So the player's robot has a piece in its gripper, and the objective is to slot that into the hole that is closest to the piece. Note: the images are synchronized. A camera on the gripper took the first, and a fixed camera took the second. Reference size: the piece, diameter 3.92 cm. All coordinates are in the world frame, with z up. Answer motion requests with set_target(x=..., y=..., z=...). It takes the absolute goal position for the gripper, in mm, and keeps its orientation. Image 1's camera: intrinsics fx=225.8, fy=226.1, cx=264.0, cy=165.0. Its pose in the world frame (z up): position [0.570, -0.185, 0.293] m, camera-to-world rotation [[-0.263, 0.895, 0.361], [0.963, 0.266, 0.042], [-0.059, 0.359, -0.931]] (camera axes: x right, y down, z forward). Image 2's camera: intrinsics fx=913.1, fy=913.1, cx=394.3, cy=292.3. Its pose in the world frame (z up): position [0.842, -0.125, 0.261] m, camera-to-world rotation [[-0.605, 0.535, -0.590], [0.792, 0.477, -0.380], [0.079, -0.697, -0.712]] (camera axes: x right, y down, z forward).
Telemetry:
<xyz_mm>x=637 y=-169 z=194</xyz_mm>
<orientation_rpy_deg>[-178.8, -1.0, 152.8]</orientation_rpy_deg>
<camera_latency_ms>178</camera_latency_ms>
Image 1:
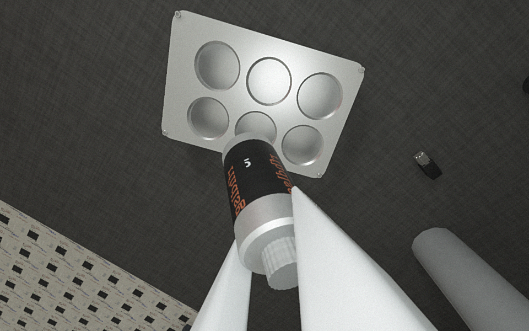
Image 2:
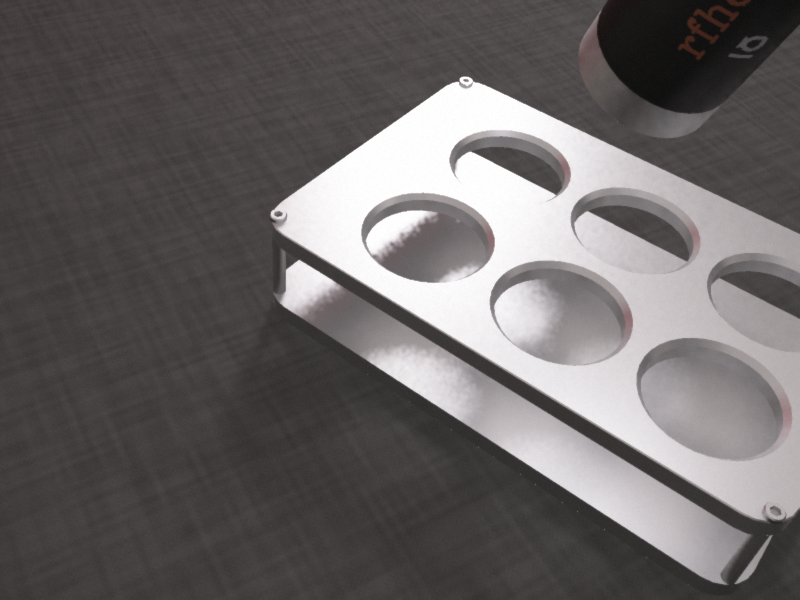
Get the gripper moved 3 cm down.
set_target(x=637, y=-169, z=164)
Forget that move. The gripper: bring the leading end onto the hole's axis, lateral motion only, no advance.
set_target(x=641, y=-171, z=194)
